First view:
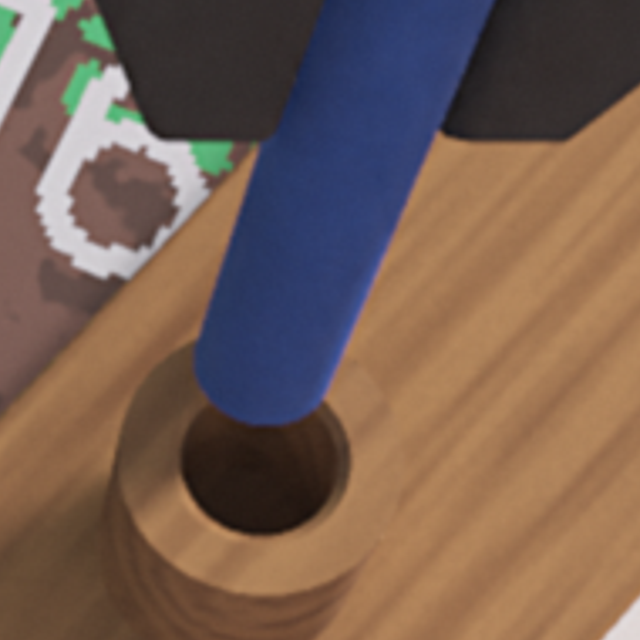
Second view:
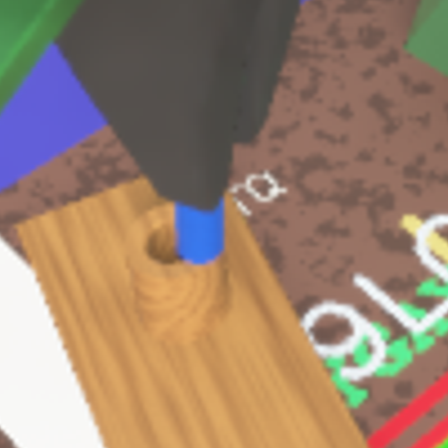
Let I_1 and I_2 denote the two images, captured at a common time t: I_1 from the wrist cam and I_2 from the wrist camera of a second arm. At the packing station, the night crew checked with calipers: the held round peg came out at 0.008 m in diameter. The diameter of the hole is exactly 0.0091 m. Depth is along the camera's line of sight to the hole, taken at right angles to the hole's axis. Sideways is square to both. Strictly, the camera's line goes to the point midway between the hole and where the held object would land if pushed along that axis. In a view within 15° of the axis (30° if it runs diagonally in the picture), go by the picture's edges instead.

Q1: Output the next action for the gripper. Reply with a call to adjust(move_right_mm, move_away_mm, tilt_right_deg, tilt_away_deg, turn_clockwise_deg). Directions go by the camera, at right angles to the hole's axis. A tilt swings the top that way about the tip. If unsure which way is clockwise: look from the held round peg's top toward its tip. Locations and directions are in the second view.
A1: adjust(-4.2, 3.1, -4, 7, 0)
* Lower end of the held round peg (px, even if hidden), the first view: (260, 368)
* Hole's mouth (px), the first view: (260, 458)
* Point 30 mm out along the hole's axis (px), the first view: (338, 253)
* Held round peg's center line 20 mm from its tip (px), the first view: (329, 182)
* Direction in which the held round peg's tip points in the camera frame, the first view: [0.00, 0.40, 0.92]
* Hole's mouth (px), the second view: (173, 239)
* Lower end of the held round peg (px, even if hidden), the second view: (200, 245)
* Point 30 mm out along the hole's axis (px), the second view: (152, 116)
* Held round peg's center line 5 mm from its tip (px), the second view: (200, 228)
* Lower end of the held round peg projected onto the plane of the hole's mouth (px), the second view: (200, 248)
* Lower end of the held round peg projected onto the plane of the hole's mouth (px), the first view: (259, 372)

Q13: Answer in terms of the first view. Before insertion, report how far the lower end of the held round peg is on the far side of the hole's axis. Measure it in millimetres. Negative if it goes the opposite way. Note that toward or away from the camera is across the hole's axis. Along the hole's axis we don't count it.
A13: 5.0

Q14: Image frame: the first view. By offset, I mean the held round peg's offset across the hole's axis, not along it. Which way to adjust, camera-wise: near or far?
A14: Near.

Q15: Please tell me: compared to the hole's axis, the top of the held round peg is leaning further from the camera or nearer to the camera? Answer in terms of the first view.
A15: Further
